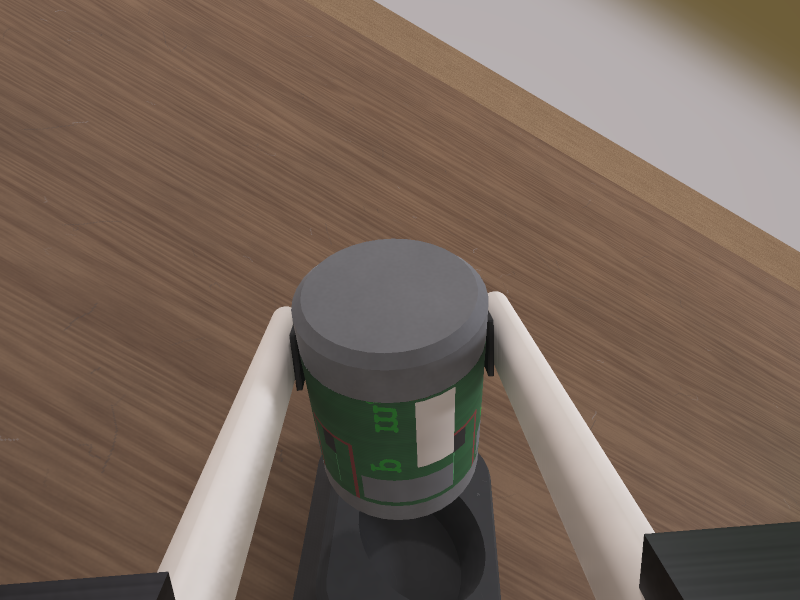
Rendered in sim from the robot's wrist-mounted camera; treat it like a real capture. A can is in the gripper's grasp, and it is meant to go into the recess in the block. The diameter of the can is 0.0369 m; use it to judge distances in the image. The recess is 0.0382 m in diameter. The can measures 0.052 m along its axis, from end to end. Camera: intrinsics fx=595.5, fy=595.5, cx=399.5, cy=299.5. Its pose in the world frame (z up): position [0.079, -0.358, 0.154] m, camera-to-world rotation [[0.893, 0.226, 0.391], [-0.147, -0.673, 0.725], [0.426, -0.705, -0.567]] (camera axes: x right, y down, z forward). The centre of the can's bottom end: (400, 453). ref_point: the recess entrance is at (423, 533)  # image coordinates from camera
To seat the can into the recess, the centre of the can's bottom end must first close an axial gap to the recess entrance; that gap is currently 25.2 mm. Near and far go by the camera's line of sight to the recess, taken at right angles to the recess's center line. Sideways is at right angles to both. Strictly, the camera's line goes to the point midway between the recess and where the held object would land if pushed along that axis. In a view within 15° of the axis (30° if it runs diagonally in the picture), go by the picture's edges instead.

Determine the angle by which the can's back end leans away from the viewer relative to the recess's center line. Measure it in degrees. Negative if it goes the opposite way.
-18.2

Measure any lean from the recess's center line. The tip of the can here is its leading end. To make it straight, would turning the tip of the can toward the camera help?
Yes

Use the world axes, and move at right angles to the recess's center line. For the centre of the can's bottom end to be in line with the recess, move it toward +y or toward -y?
-y

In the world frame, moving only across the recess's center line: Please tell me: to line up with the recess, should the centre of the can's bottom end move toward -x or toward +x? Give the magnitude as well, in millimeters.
+x, 18 mm

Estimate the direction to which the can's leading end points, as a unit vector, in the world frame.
[0.46, -0.04, -0.88]

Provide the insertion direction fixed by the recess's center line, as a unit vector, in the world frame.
[0.00, 0.00, -1.00]

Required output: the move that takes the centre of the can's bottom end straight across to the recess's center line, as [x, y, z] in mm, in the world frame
[18.0, -6.2, 0.0]

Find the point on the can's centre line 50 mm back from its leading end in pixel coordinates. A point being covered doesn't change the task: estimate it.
(389, 296)

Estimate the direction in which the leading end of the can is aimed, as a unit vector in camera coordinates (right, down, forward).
[0.04, 0.76, 0.65]

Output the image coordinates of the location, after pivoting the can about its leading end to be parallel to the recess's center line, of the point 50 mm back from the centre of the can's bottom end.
(510, 310)

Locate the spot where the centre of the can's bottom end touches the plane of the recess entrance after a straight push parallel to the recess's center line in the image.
(360, 506)

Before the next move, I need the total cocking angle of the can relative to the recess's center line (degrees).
27.8°
